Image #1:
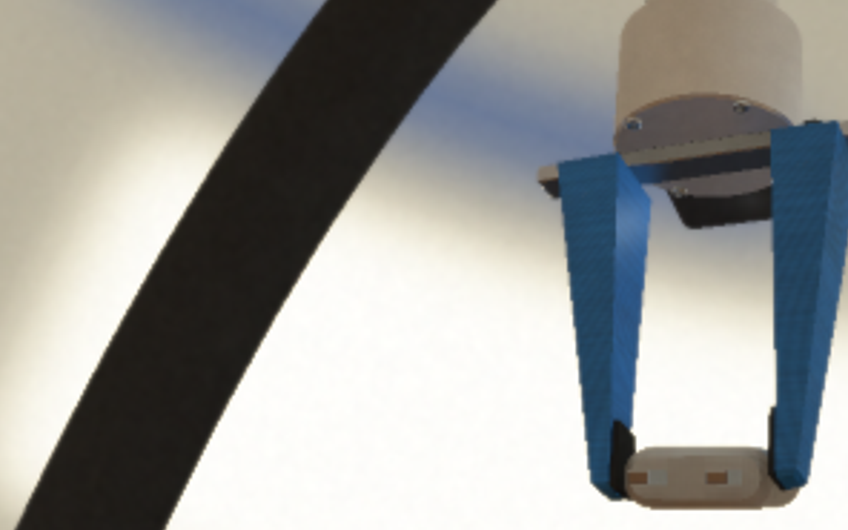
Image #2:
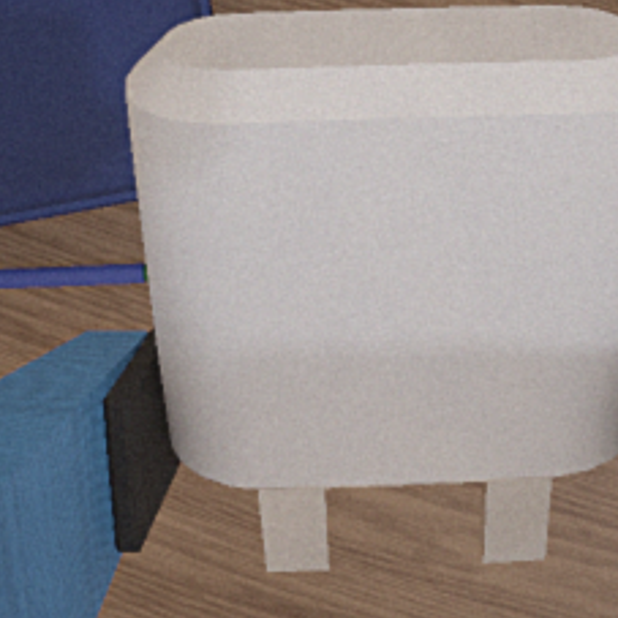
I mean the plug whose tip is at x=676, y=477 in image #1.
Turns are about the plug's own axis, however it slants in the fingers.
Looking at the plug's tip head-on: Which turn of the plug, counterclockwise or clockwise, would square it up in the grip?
Counterclockwise

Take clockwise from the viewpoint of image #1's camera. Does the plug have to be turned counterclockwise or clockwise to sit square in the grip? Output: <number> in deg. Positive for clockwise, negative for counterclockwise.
-4

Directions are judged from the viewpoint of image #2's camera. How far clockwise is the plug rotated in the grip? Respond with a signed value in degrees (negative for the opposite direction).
-4
